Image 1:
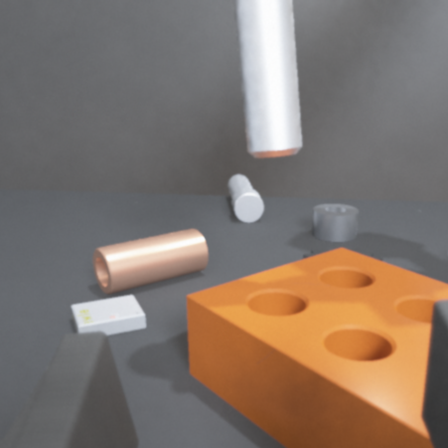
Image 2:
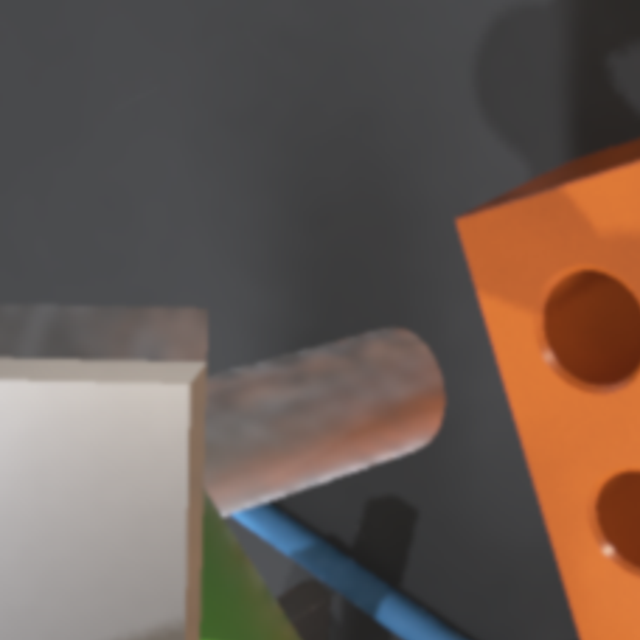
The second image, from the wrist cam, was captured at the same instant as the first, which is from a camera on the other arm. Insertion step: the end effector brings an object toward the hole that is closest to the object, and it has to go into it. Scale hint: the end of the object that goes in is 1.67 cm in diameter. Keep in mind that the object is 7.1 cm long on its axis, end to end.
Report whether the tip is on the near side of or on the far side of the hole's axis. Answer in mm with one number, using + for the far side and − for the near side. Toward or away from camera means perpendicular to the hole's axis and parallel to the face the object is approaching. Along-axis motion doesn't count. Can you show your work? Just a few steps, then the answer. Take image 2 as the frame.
Image 2: tip at [408, 387], hole at [589, 331]
Image 1: tip at [275, 155], hole at [277, 301]
Let g be the gap along the axis, d the offset away from image 2's camera, and s the offset downward in image 2
s ≈ -6.6 mm
In image 2 it looks 23.0 mm out along the axis: 0.64 g + 0.77 d + 0.02 s = 23.0
In image 1 it looks 44.9 mm out along the axis: 0.91 g - 0.37 d - 0.22 s = 44.9
Solving: g = 44.8 mm, d = -7.2 mm
Final answer: -7.2

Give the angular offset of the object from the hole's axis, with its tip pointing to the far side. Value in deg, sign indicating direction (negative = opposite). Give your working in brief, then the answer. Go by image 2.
If it were straight, the object would be seen about 48° from end-on
It's seen about 46° from end-on
Its back end leans 48 - 46 = 2° to the near side, so its tip points to the far side
Final answer: 2

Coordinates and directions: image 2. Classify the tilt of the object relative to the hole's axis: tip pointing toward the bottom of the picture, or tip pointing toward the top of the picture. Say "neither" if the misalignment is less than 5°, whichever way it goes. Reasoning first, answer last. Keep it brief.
Tip at [408, 387]
30 mm back along its center line: [235, 440]
If it were straight, that would be at [247, 480]
The difference has a component of 40.0 px toward the top of the picture
At about 8.12 px/mm, that's 40.0 / 8.12 = 4.9 mm
Its back end leans asin(4.9 / 30) = 9° that way, so its tip points toward the bottom of the picture
Final answer: down
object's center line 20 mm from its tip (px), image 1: [269, 86]
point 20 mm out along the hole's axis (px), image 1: [278, 243]
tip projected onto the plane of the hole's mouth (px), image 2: [604, 273]
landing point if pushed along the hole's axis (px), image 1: [272, 289]

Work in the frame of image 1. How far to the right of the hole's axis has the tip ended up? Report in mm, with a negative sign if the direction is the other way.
-1.8
